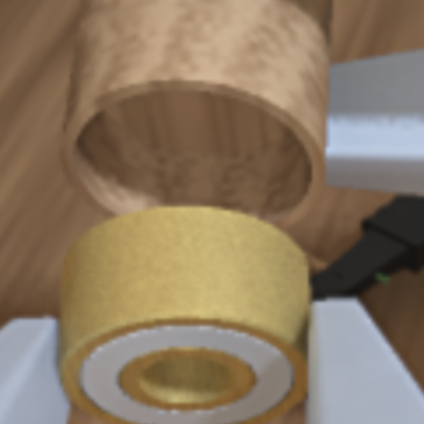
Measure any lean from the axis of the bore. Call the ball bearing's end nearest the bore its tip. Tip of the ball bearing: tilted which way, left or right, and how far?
5° to the left
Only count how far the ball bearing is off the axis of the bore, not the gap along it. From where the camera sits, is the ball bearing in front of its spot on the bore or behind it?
in front
